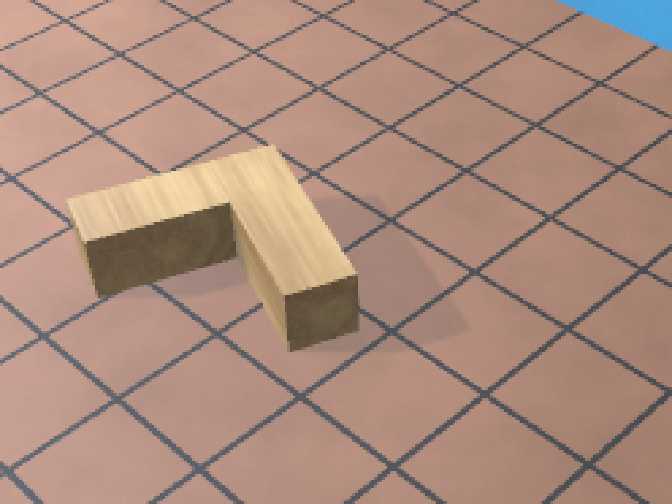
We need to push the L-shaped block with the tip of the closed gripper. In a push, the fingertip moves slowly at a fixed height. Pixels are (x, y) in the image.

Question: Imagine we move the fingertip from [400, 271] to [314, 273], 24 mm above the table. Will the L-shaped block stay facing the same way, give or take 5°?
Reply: No.
